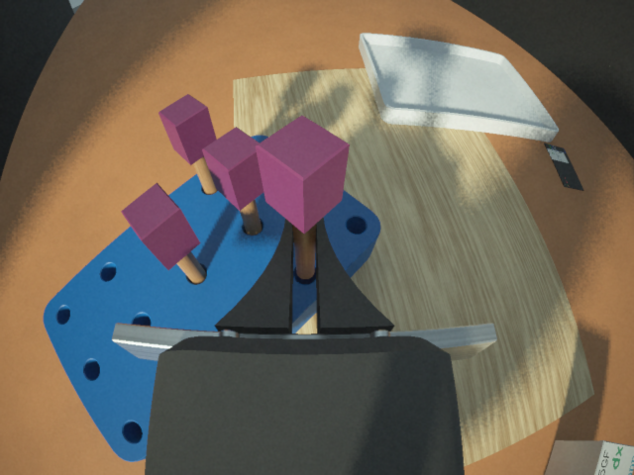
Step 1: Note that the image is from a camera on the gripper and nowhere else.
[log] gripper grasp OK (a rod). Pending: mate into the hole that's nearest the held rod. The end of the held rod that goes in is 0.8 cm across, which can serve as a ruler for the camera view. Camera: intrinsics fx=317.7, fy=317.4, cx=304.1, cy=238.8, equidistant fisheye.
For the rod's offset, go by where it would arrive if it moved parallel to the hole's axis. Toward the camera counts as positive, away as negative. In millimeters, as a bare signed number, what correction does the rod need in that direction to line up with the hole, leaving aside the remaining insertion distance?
1
